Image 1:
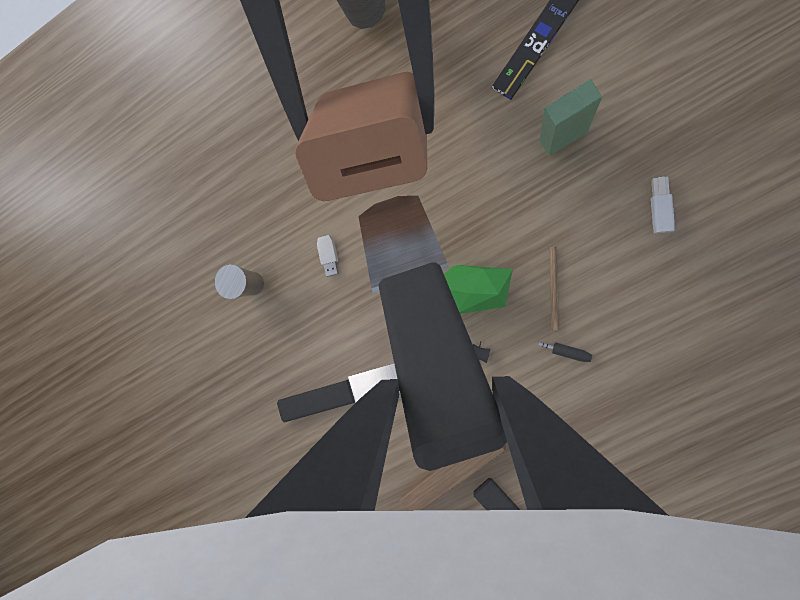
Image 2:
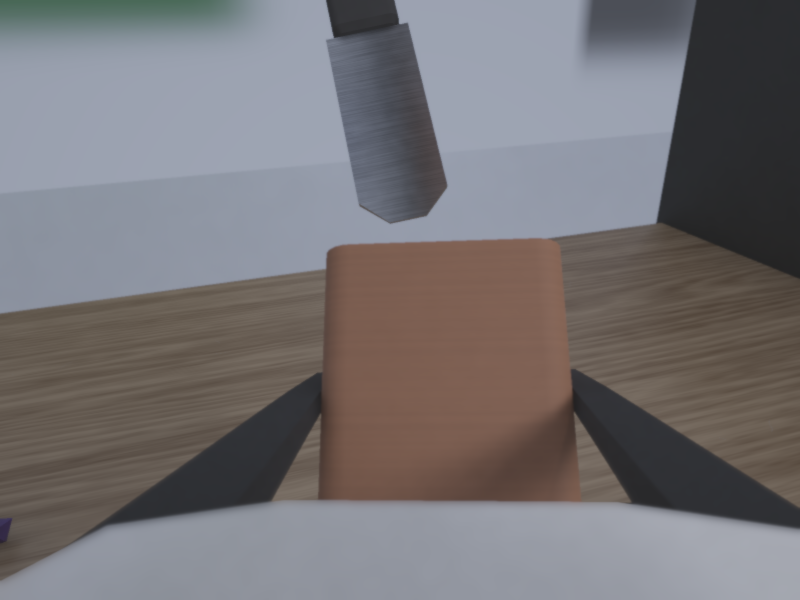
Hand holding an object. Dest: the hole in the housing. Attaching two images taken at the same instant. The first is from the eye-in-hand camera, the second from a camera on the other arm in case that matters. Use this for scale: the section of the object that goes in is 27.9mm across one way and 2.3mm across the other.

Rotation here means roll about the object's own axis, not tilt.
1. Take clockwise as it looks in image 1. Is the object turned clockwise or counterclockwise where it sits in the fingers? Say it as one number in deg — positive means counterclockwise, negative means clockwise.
12
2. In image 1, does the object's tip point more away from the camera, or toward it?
Away
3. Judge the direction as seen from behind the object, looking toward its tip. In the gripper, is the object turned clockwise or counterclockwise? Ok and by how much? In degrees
12° counterclockwise
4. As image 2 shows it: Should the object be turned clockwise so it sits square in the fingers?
No
